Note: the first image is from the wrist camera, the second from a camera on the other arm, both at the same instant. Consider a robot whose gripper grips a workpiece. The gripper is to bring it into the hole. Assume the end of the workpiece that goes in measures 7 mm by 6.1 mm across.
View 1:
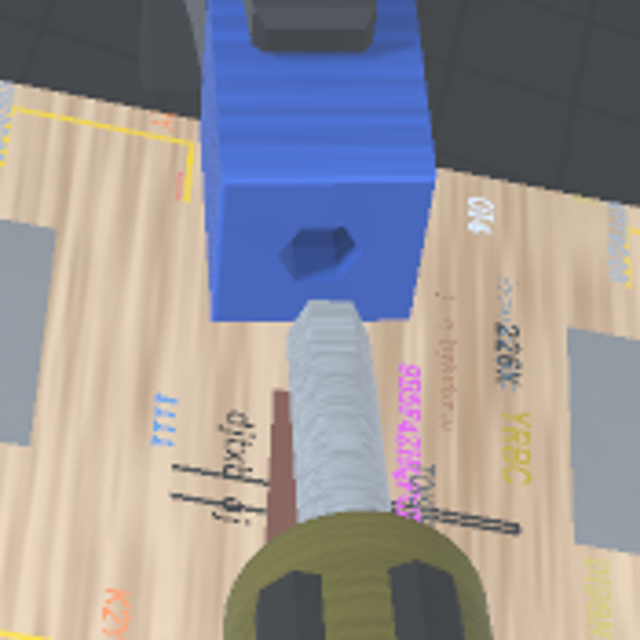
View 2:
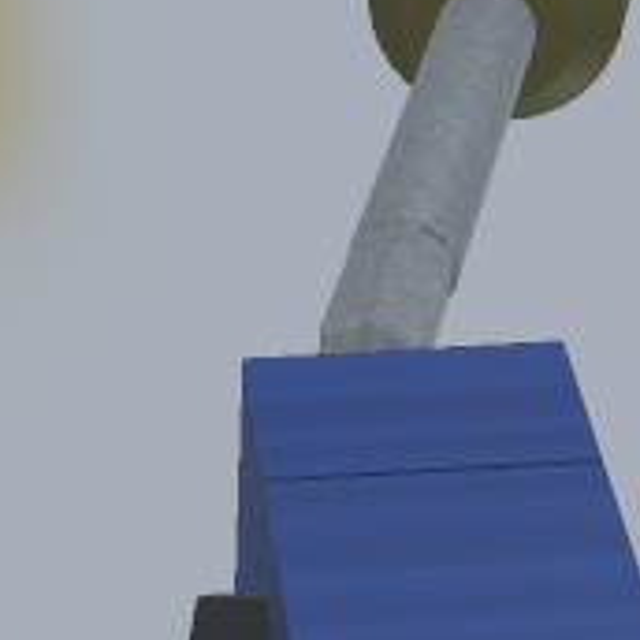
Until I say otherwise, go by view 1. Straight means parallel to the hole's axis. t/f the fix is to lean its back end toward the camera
false
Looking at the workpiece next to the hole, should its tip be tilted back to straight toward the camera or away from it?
Its tip should be tilted back toward the camera.
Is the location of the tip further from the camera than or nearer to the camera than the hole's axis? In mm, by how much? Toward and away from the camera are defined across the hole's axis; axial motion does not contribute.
0 mm
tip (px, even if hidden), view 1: (327,332)
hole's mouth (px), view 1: (319,255)
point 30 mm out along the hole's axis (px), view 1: (345,538)
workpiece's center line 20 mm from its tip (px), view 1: (338,453)
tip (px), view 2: (368,363)
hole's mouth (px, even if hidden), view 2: (389,467)
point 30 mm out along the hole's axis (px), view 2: (316,149)
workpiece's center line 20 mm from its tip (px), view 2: (432,181)
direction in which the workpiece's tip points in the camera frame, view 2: [-0.28, 0.63, -0.73]
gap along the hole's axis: 9 mm
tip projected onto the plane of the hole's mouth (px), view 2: (392,467)
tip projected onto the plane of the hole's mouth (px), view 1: (320,254)
